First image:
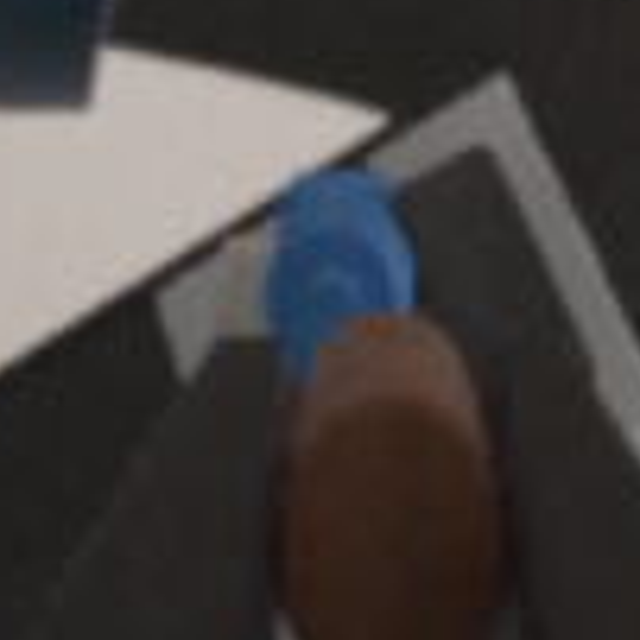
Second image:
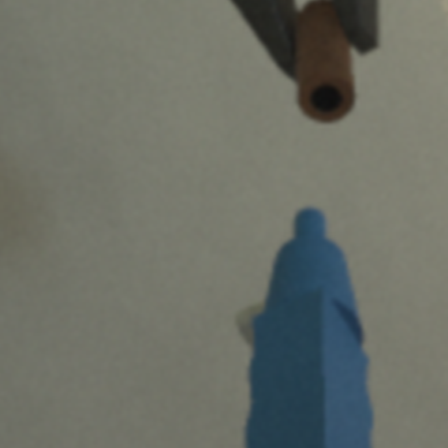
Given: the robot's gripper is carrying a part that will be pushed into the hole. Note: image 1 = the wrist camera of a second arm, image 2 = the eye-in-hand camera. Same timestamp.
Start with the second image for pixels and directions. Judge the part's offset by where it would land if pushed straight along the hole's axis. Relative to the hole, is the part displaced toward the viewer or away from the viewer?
Away from the viewer
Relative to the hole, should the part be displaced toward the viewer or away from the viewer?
Toward the viewer
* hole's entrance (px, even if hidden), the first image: [387, 418]
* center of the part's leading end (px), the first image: [328, 322]
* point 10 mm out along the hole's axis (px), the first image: [386, 382]
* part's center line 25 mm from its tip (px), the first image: [337, 273]
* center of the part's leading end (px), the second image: [309, 220]
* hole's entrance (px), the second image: [326, 98]
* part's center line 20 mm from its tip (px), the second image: [311, 353]
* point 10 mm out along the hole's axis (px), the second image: [327, 140]
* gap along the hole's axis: 22.3 mm
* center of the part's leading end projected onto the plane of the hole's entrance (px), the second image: [308, 115]
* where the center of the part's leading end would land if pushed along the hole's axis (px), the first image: [317, 387]
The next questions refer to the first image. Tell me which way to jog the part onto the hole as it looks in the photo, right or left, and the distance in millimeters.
Right, 3.4 millimeters
